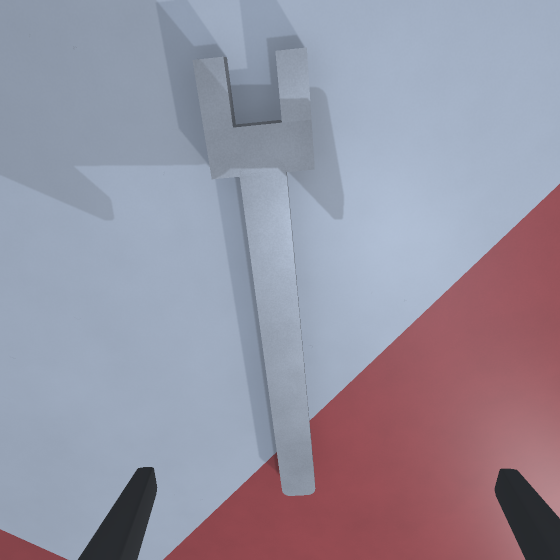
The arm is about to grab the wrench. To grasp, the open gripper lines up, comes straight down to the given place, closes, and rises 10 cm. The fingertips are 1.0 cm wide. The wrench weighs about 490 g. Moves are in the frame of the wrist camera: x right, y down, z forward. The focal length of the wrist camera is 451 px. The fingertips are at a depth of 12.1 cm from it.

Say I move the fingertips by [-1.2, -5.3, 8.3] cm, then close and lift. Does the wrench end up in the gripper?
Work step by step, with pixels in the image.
Open fingertips: [179, 280] and [381, 279]
Their height above the table: 1.8 cm
Way in: clear.
Between the pads: nothing. They close 0.7 cm short of it.
Answer: No
